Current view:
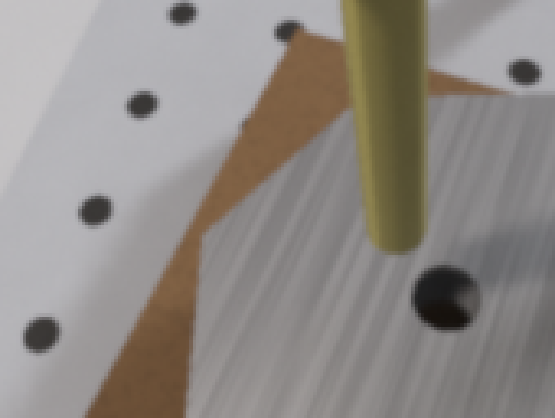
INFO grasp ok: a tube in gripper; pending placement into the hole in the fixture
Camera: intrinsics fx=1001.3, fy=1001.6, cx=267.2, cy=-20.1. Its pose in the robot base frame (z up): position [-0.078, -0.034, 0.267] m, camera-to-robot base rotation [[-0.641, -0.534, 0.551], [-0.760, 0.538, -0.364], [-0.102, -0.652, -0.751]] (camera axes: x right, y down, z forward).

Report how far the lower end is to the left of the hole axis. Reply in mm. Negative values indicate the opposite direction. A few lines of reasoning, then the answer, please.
Lower end at (396, 225), hole at (446, 297)
Gap along the axis ≈ 27.7 mm
Pushed straight in, it lands at (396, 291)
Its miss has a component of 49.4 px to the left
Scale that way ≈ 5.19 px/mm
Offset = 49.4 / 5.19 = 9.5 mm
=> +9.5
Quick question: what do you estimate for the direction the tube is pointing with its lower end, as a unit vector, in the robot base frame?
[0.03, -0.06, -1.00]
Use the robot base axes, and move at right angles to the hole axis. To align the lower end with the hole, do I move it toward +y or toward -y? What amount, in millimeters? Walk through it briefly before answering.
Move to the right ≈ 9.5 mm, along [-0.74, -0.67, 0.00]
Move away from the viewer ≈ -0.4 mm, along [0.67, -0.74, 0.00]
y: 9.5 × -0.67 + -0.4 × -0.74 = -6.1 mm
=> 6.1 mm -y
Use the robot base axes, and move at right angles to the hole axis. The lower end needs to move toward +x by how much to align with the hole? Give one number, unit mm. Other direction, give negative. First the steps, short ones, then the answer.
Move to the right ≈ 9.5 mm, along [-0.74, -0.67, 0.00]
Move away from the viewer ≈ -0.4 mm, along [0.67, -0.74, 0.00]
x: 9.5 × -0.74 + -0.4 × 0.67 = -7.3 mm
=> -7.3
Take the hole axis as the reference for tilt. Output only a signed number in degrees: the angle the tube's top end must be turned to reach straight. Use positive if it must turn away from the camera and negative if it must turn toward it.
4
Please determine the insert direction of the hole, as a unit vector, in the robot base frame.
[0.00, 0.00, -1.00]
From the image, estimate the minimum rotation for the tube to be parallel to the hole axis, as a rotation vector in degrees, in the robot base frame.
[3, 2, 0]
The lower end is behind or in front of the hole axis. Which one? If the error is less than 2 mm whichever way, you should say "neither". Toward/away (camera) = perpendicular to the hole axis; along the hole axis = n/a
neither
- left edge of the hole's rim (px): (410, 294)
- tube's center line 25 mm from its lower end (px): (392, 159)
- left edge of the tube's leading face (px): (365, 223)
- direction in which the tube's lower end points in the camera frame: [0.12, 0.60, 0.79]
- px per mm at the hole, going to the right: 5.2
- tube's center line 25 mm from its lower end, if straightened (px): (395, 151)
